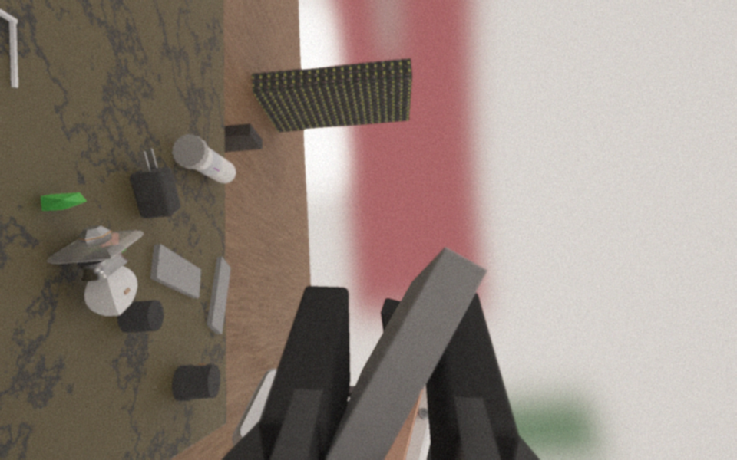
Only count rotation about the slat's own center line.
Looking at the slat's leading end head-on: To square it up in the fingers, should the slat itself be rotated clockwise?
yes

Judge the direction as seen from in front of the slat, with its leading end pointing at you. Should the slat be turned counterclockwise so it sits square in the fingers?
no

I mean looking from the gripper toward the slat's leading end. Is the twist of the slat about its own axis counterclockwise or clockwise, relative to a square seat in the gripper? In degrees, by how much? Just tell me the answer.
clockwise, 28°

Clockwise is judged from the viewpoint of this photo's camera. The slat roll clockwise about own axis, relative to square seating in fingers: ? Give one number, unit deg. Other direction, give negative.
28

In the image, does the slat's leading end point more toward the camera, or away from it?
away
